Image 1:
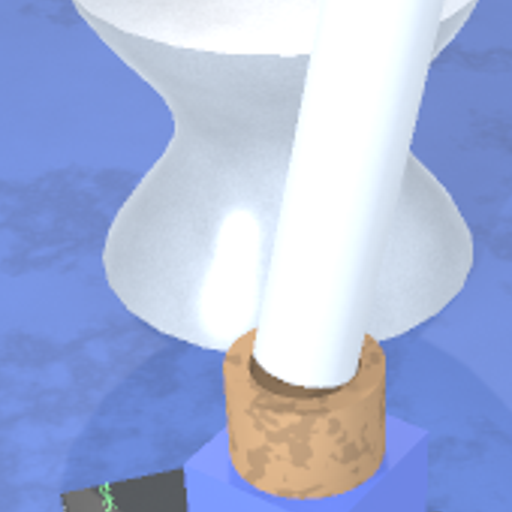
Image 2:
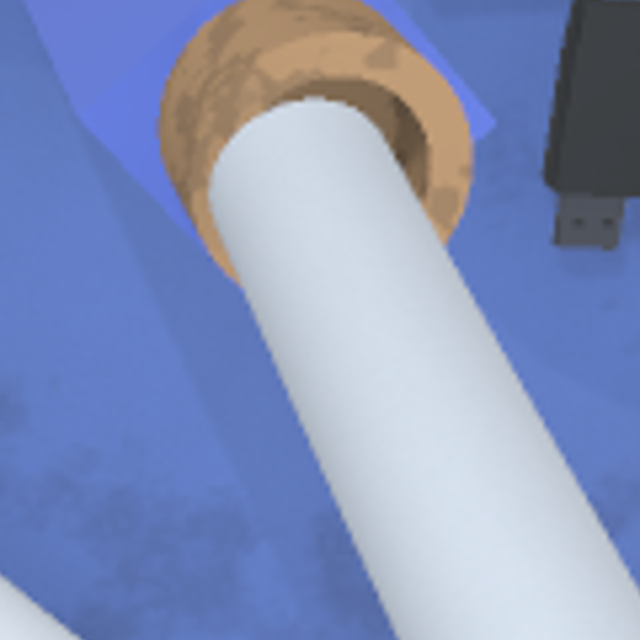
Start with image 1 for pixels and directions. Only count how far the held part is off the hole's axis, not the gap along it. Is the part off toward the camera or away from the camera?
toward the camera
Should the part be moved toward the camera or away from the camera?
away from the camera
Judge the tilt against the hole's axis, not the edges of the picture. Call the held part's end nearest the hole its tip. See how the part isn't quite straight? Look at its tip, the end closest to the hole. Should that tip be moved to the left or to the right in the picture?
Right
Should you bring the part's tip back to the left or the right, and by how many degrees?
The right, 12°
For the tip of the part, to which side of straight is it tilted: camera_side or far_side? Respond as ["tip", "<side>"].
["tip", "camera_side"]
